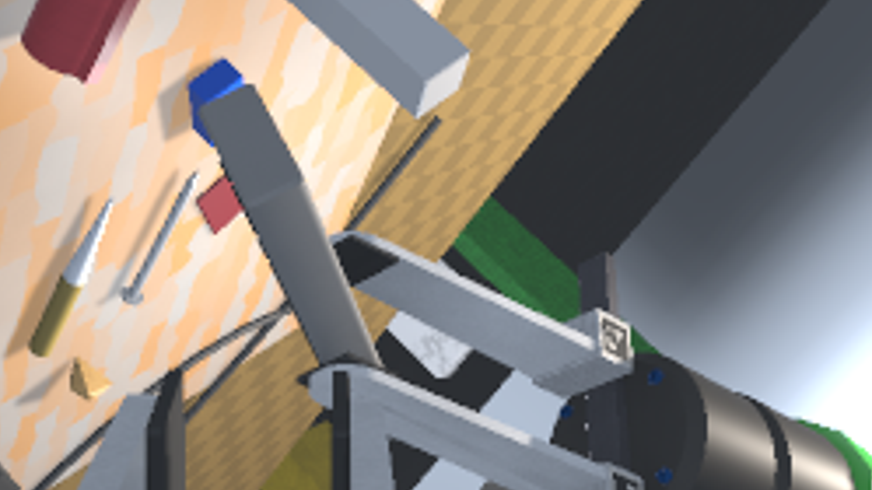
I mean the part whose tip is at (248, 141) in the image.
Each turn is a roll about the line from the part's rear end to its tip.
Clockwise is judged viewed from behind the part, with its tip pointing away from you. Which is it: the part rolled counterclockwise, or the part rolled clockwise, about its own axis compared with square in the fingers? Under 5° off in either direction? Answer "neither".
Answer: clockwise
